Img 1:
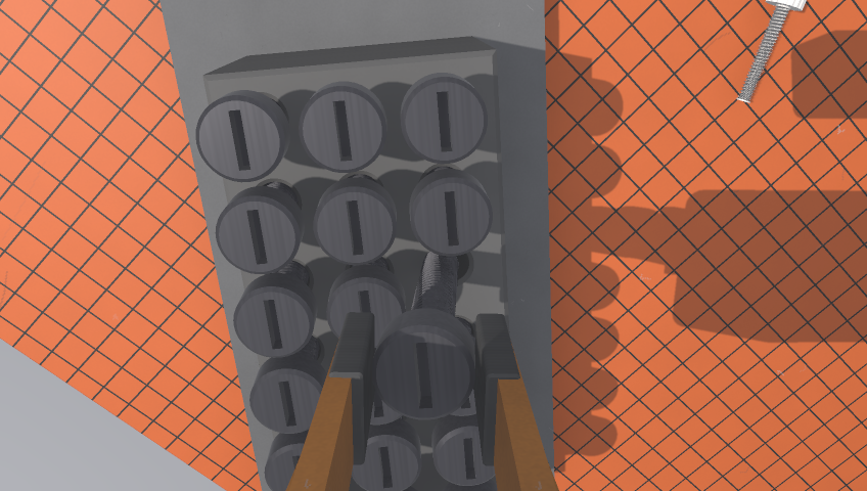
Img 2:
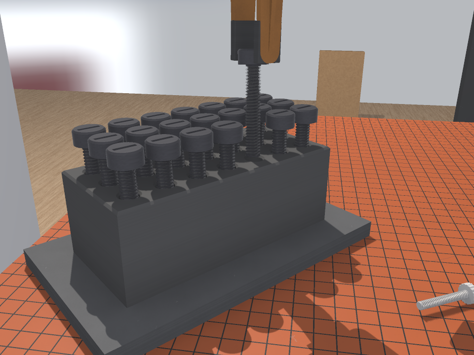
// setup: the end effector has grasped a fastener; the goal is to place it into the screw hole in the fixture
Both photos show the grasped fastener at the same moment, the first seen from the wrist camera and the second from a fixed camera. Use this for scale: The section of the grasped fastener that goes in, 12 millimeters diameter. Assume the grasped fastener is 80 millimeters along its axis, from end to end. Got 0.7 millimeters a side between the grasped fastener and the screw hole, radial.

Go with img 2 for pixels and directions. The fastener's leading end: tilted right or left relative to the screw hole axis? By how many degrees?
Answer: 1° right
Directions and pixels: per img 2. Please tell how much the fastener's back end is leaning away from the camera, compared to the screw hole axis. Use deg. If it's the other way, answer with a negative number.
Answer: 8
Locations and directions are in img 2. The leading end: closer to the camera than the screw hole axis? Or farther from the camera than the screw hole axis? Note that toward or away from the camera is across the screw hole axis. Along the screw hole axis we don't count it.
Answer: farther
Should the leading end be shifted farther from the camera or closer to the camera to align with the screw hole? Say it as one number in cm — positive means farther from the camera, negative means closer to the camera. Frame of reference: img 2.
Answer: -0.29
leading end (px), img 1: [440, 263]
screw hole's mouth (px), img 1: [449, 265]
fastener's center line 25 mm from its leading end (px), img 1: [436, 289]
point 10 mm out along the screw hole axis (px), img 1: [452, 277]
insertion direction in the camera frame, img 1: [-0.06, -0.35, 0.94]
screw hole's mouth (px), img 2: [254, 158]
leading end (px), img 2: [252, 155]
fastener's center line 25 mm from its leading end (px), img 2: [253, 123]
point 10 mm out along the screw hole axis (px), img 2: [254, 145]
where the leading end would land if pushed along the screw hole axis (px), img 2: [252, 156]
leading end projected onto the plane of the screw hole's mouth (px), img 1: [440, 262]
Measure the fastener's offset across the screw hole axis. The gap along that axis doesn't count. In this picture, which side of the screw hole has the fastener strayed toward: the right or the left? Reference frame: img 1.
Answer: It has strayed toward the left.
